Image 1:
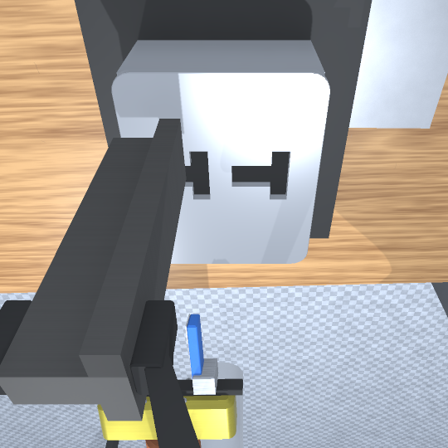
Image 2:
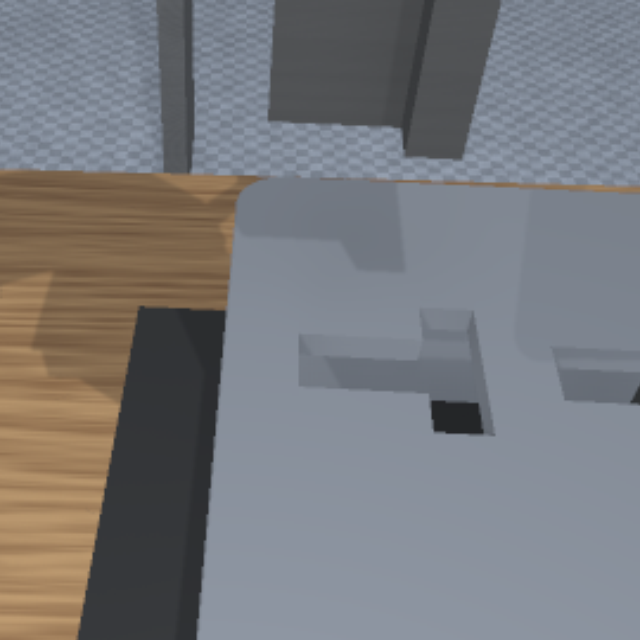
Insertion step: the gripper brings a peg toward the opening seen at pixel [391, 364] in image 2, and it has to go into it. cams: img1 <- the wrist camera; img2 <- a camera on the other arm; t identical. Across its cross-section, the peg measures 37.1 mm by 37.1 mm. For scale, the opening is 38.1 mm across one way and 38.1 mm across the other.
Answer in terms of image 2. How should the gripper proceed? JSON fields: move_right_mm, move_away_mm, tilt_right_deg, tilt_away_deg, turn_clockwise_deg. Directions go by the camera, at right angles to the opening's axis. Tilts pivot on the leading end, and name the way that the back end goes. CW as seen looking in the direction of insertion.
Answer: {"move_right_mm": 15.3, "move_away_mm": -36.8, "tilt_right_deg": 0, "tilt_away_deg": 0, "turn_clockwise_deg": 0}
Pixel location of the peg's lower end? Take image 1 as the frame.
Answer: [149, 150]
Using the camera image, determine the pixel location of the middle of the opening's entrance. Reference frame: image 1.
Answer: [180, 176]
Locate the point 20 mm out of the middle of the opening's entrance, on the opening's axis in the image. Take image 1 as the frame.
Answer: [177, 193]
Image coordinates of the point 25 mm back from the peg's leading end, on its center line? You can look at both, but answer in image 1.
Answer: [141, 175]
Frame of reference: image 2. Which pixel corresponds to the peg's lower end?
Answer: [360, 106]
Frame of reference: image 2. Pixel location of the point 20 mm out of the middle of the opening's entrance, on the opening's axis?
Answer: [409, 281]
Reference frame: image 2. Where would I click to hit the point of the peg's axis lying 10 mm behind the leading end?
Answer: [368, 53]
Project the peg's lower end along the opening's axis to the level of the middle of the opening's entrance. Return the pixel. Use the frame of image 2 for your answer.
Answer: [340, 250]
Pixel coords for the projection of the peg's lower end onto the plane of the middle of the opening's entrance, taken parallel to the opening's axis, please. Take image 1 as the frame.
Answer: [158, 123]
